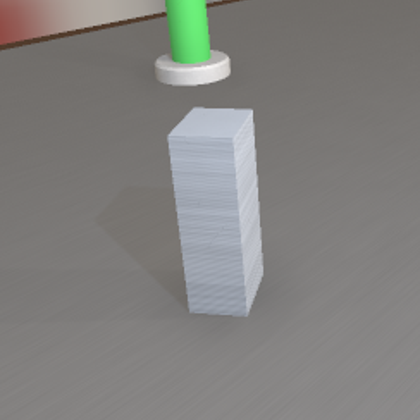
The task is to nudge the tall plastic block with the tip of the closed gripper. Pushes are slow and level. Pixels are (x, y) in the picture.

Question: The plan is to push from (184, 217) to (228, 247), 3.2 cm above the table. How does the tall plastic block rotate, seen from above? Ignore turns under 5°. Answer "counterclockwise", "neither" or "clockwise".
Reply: clockwise
